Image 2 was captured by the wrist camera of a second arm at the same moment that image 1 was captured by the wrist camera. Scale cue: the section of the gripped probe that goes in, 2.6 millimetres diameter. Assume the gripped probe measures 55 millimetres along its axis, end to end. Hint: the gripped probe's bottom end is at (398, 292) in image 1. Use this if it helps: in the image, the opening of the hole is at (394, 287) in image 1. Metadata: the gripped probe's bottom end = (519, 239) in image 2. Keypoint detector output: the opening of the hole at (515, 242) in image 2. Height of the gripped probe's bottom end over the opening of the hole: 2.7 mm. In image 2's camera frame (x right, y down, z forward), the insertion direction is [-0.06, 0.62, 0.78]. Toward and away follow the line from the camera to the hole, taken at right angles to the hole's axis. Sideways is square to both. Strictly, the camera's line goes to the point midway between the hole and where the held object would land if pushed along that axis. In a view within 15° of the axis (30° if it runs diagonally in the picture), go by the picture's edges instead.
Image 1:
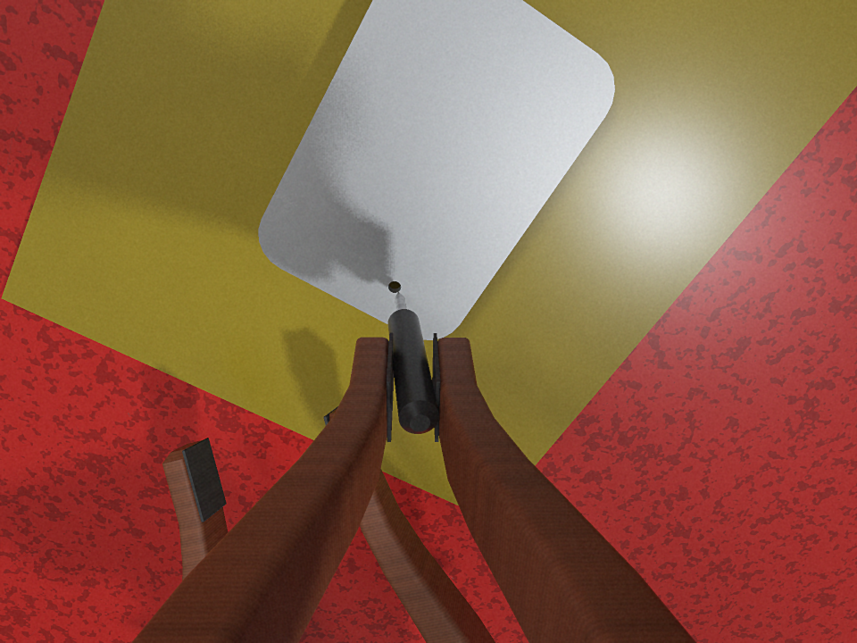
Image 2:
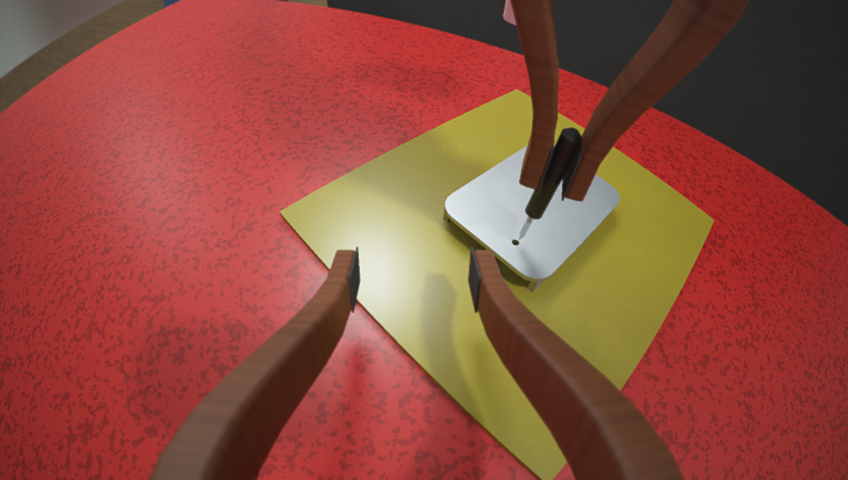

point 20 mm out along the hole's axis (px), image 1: (392, 323)
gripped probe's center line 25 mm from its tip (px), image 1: (406, 340)
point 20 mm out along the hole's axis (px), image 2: (528, 208)
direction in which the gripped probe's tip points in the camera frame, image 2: [-0.14, 0.60, 0.79]
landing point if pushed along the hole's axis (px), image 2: (517, 243)
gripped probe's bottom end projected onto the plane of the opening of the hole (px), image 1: (398, 288)
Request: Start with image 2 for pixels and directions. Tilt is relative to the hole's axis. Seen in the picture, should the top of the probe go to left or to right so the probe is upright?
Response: left
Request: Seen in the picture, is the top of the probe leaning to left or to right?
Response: right
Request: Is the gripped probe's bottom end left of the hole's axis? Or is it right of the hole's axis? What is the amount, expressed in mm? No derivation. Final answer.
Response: 1.1 mm right
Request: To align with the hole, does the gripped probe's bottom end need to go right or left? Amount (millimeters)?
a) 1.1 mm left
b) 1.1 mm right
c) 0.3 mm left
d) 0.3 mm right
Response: a
